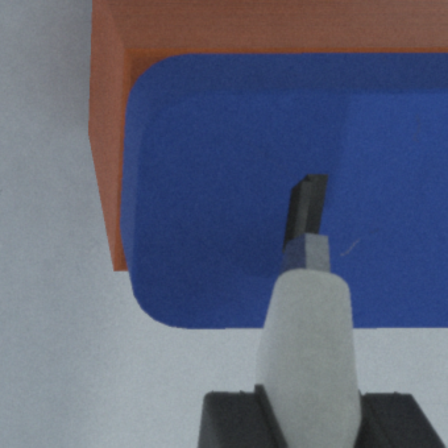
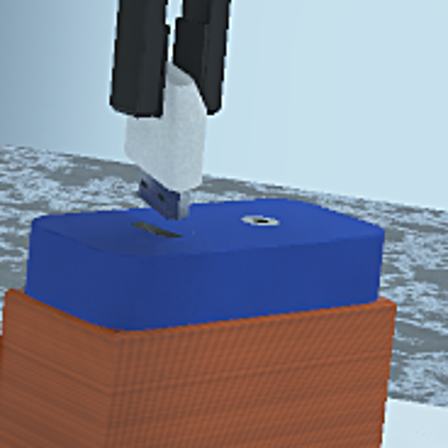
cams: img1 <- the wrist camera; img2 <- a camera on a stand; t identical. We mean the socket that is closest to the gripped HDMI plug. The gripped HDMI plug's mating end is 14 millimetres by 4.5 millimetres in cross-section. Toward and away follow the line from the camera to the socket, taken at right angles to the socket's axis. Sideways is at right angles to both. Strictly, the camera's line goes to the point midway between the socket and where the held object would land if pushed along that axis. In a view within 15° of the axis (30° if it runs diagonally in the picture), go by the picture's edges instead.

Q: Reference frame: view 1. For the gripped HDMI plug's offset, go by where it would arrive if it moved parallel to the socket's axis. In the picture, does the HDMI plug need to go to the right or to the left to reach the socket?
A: It needs to go to the right.

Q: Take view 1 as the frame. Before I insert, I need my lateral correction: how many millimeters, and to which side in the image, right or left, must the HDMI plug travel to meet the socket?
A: 3.9 mm, right

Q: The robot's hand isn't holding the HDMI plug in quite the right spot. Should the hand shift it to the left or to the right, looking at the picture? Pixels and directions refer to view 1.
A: It should shift it to the right.

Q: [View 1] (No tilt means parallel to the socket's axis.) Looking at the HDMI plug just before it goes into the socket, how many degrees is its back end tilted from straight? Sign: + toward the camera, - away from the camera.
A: -4.8°

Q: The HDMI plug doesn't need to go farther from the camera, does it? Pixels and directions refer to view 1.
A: No, it doesn't.

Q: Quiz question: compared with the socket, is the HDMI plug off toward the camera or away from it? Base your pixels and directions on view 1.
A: Away from it

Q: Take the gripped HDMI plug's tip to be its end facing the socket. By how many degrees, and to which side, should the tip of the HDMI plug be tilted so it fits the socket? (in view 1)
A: 19.9° to the left

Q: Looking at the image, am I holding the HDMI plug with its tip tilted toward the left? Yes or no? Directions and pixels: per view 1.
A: No

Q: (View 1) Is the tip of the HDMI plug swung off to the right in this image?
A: Yes.
